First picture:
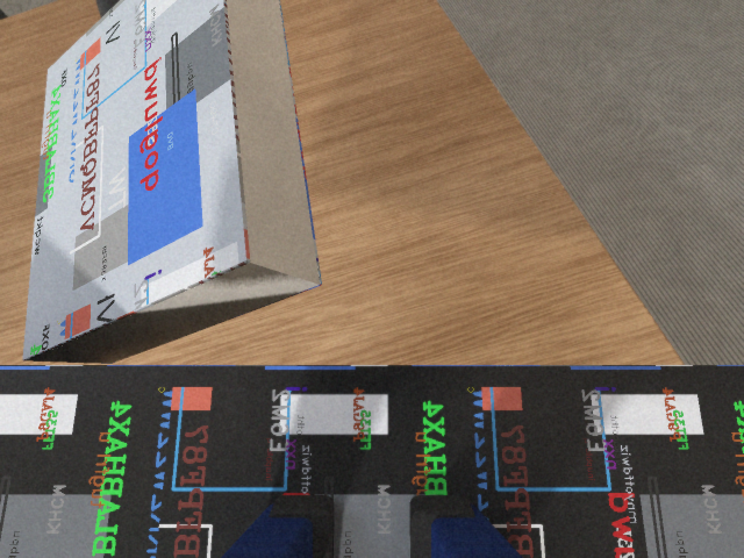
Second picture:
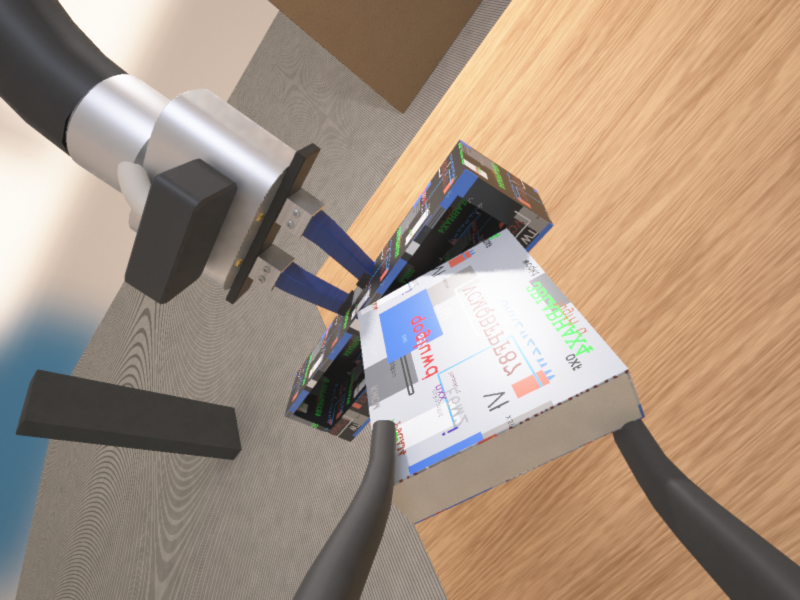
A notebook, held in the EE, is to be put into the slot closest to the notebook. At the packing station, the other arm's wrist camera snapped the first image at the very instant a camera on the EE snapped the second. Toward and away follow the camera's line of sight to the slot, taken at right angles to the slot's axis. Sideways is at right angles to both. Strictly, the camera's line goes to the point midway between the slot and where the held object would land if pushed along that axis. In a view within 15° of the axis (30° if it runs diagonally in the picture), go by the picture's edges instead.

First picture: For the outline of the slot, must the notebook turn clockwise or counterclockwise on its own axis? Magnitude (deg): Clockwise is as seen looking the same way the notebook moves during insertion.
30° counterclockwise
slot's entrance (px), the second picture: (430, 276)
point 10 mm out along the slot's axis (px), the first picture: (162, 324)
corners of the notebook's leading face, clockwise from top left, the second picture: (357, 311), (506, 228), (524, 266), (381, 343)
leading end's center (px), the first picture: (162, 325)
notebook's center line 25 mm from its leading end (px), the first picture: (160, 235)
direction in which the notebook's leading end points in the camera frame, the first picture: [0.17, 0.93, -0.32]
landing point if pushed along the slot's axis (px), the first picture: (157, 368)

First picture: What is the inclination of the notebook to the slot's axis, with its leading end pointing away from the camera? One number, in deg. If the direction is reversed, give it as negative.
-10

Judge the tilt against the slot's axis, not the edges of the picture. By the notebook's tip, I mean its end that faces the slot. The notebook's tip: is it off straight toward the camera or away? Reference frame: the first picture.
Toward, by 10°.
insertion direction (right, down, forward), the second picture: [0.04, -0.61, 0.79]
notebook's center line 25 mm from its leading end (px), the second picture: (453, 317)

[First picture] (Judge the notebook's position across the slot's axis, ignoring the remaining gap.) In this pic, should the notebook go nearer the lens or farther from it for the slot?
Nearer
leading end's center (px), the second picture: (440, 288)
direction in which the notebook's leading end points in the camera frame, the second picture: [-0.15, -0.53, 0.84]
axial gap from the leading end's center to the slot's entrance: 10.3 mm
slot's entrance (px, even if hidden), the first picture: (157, 367)
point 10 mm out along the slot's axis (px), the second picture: (430, 287)

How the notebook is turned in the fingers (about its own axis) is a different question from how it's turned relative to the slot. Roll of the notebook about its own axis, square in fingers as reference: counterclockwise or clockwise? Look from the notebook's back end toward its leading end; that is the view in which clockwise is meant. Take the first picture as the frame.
counterclockwise
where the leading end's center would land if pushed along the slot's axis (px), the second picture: (439, 277)
